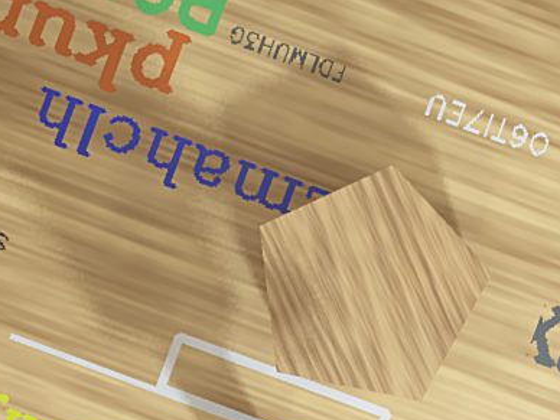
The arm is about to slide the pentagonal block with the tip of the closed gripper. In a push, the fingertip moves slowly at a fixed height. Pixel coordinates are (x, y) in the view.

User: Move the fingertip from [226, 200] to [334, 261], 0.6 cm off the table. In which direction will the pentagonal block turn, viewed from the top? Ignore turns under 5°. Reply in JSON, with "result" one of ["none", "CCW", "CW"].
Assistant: {"result": "none"}
